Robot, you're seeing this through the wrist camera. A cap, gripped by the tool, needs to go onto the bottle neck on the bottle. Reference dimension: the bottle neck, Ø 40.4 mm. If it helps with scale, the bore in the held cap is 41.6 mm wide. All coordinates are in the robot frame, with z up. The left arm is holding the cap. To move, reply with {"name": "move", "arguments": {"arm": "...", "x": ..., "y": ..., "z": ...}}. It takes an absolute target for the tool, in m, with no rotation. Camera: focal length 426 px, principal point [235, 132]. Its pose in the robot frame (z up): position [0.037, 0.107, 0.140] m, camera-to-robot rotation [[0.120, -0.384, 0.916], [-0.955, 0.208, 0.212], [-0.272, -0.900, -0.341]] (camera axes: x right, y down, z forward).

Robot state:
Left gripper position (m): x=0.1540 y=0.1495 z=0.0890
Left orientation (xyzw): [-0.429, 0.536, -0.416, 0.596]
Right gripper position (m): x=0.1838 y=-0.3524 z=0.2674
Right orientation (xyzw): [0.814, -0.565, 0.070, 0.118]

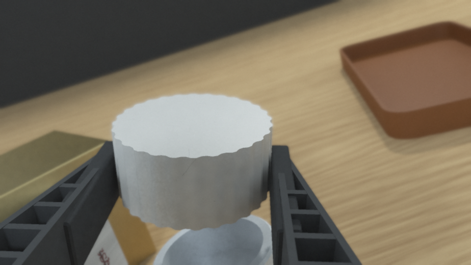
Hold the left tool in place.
{"name": "move", "arguments": {"arm": "left", "x": 0.1540, "y": 0.1495, "z": 0.0890}}
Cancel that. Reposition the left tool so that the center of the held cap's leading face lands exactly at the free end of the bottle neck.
{"name": "move", "arguments": {"arm": "left", "x": 0.1487, "y": 0.1494, "z": 0.0684}}
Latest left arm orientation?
[-0.429, 0.536, -0.416, 0.596]
